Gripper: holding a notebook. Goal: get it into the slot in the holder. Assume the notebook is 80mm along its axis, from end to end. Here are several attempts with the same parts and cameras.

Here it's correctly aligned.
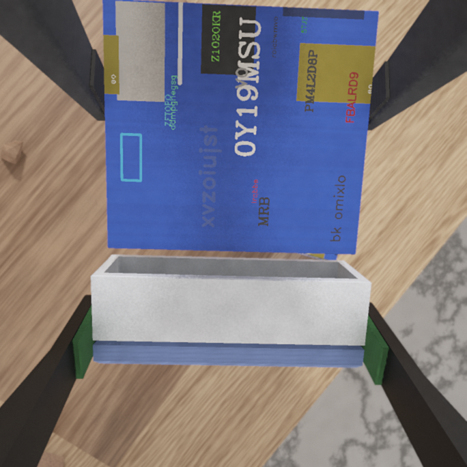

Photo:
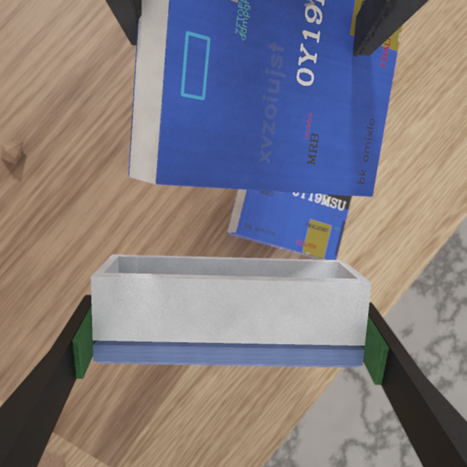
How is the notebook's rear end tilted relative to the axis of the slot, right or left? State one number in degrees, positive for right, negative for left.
+4
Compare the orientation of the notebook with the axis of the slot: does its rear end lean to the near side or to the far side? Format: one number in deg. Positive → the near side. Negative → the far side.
0
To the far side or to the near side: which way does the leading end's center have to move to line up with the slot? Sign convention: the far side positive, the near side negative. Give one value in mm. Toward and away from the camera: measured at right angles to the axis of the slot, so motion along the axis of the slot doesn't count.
+10.8
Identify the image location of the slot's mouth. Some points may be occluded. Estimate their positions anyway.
(230, 266)
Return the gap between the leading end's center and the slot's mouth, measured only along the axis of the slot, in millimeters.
31.2 mm

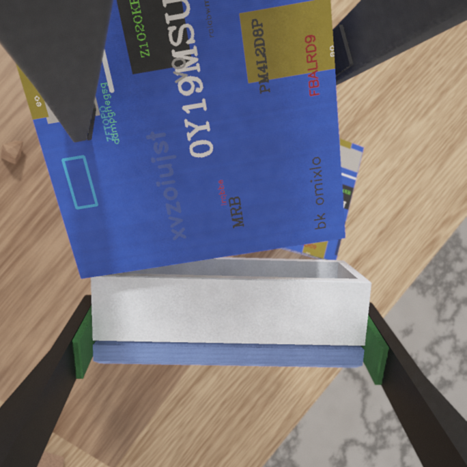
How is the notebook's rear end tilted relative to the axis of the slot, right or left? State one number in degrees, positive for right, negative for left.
-11
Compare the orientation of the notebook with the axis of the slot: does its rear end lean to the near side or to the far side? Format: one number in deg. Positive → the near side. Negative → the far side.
+9
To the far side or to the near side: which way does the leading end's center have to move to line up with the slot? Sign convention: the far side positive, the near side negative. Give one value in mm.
+11.7
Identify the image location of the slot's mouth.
(230, 266)
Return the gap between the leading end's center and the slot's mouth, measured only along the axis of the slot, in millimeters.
10.1 mm

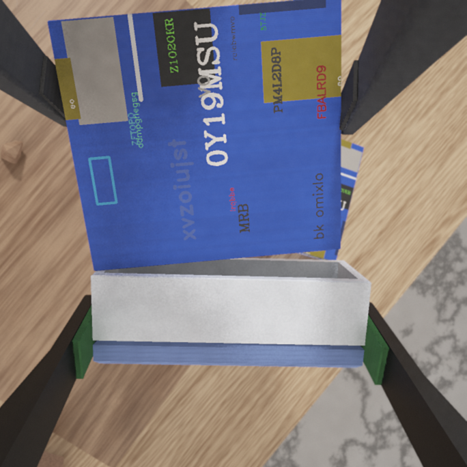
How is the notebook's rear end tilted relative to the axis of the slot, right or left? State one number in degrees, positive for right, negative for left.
-6
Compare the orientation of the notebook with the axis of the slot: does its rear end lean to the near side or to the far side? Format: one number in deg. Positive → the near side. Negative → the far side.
+7
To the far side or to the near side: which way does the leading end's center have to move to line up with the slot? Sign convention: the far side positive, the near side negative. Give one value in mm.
+0.4
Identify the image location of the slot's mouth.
(230, 266)
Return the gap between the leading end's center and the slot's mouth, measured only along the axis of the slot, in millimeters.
6.4 mm

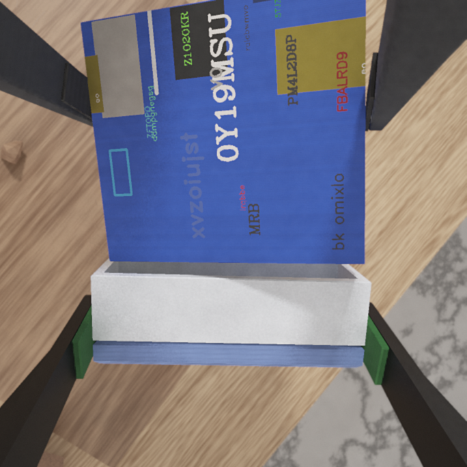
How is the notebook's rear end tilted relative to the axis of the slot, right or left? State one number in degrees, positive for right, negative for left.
-6
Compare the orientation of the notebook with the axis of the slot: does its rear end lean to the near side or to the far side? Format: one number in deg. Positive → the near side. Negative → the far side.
+1
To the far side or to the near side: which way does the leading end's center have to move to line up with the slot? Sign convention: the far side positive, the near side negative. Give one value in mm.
+9.8
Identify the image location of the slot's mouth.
(230, 266)
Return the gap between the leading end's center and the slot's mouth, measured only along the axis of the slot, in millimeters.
7.1 mm

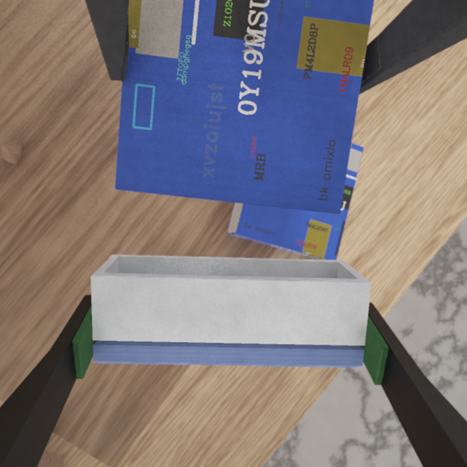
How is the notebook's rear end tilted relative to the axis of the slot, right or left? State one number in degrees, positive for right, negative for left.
+5
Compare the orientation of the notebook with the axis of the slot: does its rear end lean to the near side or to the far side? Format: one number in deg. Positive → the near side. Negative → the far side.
-2
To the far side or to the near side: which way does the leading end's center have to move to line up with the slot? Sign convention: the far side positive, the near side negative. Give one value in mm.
-17.8
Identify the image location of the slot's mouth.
(230, 266)
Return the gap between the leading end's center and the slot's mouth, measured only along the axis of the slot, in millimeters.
23.8 mm

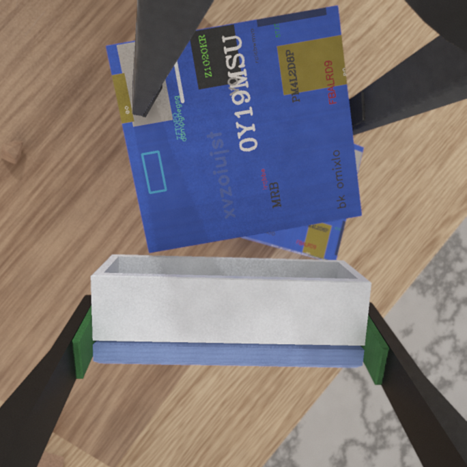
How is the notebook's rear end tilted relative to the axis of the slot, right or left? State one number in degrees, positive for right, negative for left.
-12
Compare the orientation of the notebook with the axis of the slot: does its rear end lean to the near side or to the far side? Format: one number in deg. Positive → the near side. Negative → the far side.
0
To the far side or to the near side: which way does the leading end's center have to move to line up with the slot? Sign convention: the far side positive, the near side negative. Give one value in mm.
-23.7
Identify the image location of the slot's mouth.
(230, 266)
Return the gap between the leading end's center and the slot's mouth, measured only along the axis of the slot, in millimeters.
10.3 mm

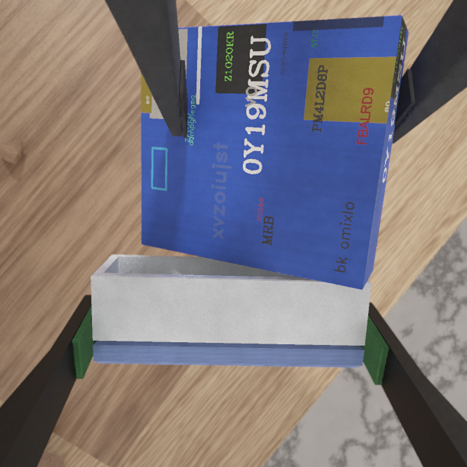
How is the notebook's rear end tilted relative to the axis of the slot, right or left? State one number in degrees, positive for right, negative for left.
+1
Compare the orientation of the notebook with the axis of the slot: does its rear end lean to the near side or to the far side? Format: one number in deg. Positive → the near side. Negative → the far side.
+4
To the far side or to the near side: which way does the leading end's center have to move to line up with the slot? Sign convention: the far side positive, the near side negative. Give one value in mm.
-2.7
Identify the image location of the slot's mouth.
(230, 266)
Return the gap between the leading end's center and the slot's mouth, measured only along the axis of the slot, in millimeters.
3.4 mm
